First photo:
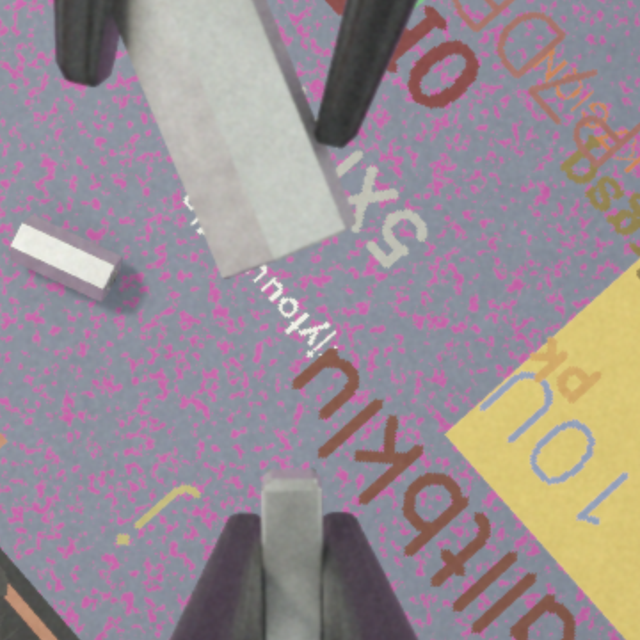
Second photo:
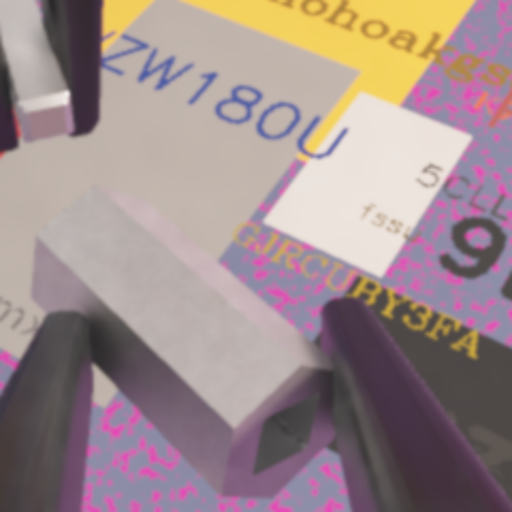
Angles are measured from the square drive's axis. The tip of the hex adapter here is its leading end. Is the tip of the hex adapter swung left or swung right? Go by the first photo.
It's swung right.

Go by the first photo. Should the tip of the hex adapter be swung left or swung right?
It should be swung left.

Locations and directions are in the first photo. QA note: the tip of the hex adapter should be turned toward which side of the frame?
Left

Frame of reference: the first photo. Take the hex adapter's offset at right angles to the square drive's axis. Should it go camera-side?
No.

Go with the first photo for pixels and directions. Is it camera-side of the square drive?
Yes.
